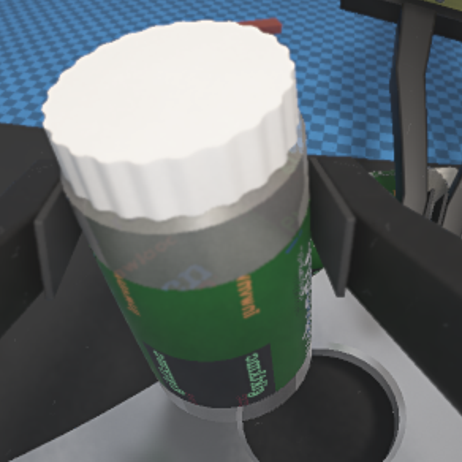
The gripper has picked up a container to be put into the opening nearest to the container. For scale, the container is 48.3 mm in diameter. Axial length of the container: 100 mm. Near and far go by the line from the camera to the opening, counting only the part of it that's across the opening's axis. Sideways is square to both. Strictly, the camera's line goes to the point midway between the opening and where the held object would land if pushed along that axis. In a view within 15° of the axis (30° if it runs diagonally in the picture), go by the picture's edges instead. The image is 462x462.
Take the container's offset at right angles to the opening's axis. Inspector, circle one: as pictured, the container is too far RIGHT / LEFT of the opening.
Left

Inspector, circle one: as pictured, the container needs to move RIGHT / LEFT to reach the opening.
Right

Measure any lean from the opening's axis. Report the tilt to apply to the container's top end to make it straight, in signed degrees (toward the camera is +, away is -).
-4°

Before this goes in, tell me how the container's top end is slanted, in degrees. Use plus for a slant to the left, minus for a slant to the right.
+9°

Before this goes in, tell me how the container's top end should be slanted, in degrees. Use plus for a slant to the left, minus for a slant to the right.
-9°
